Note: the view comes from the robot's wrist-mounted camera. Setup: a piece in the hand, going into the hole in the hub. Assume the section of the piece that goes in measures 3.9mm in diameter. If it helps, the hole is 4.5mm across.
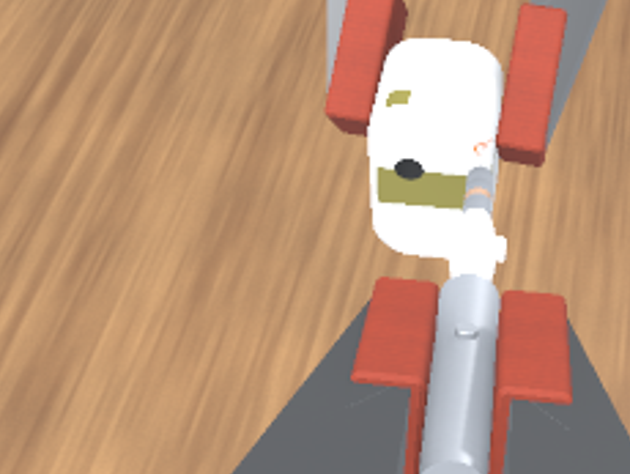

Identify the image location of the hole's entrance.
(409, 169)
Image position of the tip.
(480, 178)
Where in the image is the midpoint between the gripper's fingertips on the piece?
(464, 351)
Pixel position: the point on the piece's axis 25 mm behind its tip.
(473, 257)
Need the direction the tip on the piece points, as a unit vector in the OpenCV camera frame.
[0.08, -0.37, 0.92]
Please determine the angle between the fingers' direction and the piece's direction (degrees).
4°
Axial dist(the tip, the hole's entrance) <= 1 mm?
Yes
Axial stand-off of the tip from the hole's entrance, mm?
0.8 mm
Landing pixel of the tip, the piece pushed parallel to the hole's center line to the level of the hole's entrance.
(480, 174)
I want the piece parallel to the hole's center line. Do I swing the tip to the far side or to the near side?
Near side
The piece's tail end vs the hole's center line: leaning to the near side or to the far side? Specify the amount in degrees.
Near side, 21°
